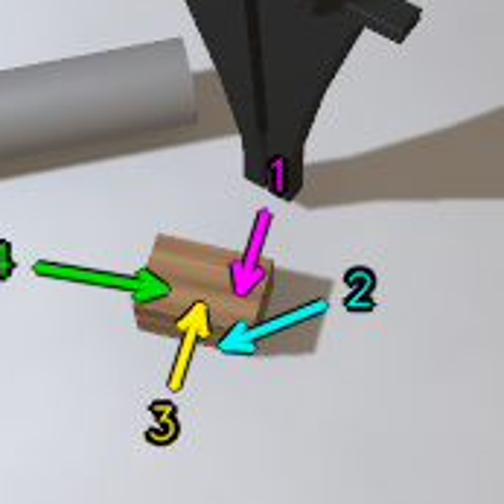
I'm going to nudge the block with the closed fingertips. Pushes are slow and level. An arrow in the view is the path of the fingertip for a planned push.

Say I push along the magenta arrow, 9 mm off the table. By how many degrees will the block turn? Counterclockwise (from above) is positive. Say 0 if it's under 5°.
-24
